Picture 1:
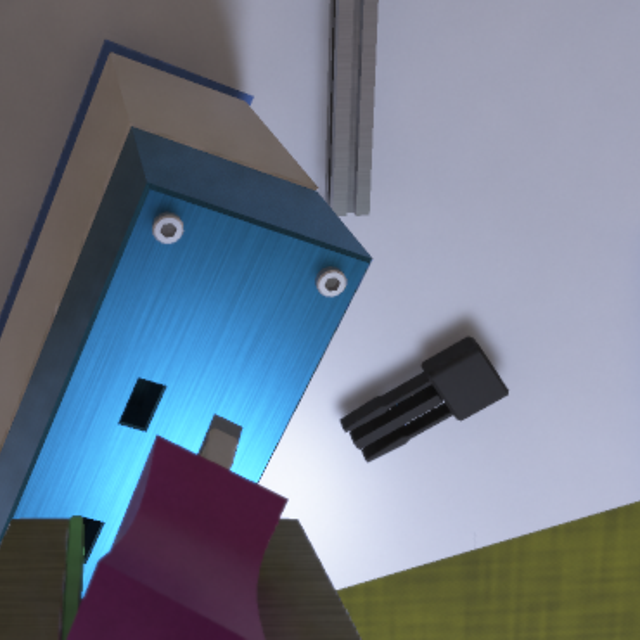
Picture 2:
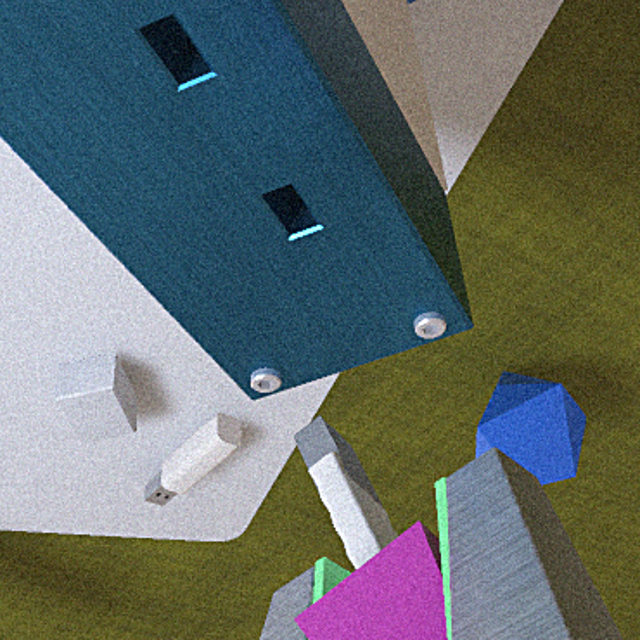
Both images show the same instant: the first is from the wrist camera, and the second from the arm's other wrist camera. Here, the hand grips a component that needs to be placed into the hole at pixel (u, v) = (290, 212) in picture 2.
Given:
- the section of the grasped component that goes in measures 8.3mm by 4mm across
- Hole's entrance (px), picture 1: (142, 405)
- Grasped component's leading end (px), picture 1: (217, 445)
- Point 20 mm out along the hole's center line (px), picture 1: (155, 491)
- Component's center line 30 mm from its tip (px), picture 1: (167, 604)
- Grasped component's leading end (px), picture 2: (322, 439)
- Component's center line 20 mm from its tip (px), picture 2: (394, 586)
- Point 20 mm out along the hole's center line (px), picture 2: (292, 335)
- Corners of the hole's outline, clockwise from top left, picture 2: (260, 197), (290, 185), (319, 227), (290, 237)
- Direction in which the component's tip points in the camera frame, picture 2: [-0.41, -0.45, 0.79]
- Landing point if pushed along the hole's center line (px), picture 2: (315, 278)
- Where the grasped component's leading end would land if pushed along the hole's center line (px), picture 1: (189, 341)

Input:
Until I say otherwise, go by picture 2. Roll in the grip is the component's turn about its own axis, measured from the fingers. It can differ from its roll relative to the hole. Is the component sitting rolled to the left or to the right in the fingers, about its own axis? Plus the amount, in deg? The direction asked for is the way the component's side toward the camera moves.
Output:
Right, 20 degrees

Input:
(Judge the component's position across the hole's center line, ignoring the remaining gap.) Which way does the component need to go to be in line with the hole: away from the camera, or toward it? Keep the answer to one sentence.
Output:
It needs to go toward the camera.

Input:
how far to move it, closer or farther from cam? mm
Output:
closer, 14 mm

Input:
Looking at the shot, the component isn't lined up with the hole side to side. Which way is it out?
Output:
Right

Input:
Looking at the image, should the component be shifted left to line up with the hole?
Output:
Yes

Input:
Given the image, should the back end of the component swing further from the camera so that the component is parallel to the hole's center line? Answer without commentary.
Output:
Yes

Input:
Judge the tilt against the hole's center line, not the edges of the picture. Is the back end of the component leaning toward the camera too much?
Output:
Yes

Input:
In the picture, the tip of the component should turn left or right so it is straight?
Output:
right
